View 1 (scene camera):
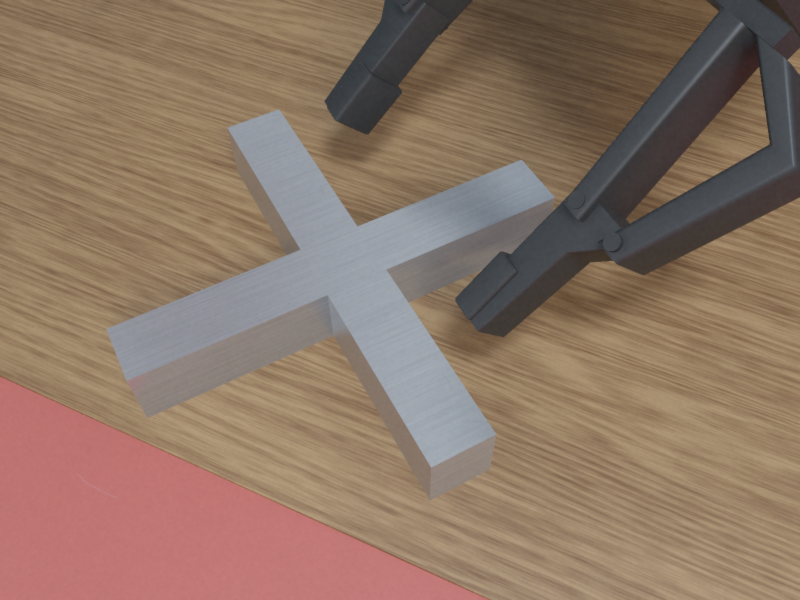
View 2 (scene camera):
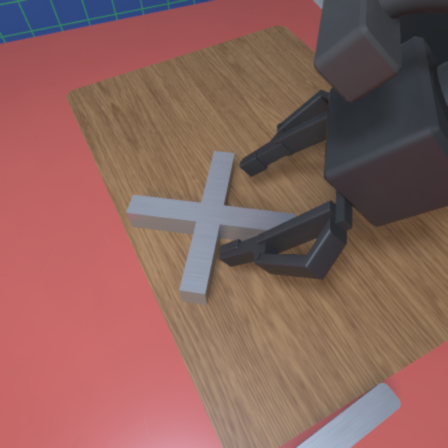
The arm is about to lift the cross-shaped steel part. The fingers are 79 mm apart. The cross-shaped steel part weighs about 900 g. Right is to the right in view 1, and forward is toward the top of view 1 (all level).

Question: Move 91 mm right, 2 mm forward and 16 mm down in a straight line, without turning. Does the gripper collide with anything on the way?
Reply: No
